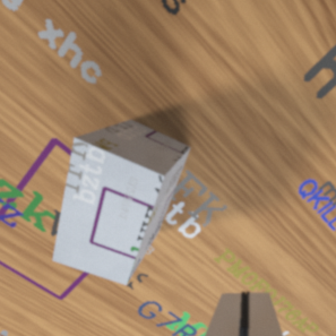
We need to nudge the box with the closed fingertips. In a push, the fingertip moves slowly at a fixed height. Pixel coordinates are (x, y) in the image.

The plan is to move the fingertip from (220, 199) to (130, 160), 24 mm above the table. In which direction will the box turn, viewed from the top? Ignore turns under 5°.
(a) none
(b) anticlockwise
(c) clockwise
b
